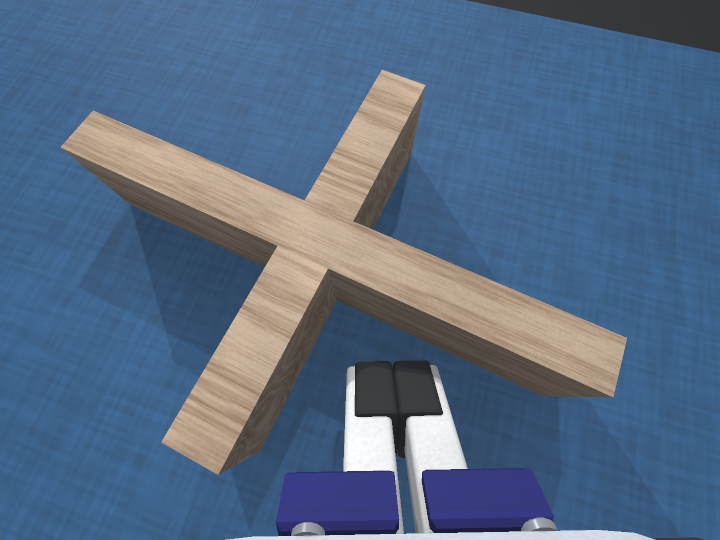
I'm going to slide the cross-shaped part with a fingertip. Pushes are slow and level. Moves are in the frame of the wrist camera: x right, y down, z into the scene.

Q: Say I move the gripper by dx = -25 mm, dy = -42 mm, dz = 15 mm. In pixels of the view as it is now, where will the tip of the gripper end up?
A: (312, 240)

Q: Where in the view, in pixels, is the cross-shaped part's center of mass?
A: (322, 256)

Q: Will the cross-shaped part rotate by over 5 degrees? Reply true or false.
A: false
